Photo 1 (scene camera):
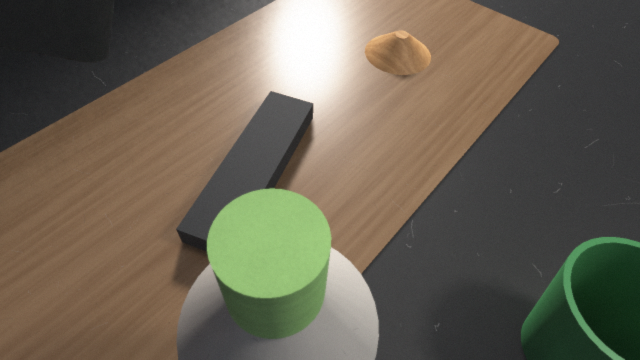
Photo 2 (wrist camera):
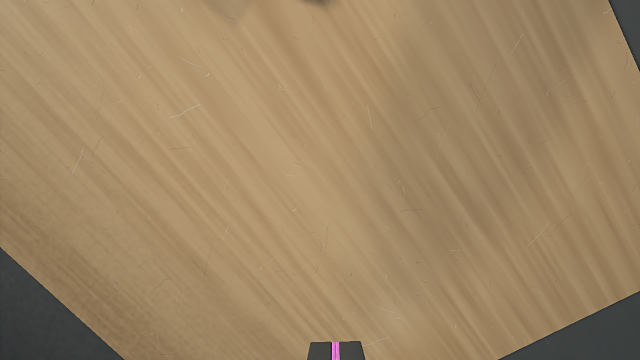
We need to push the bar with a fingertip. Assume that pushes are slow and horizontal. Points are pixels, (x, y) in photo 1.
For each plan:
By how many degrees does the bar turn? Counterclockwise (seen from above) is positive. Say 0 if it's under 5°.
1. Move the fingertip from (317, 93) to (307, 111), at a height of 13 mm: 0
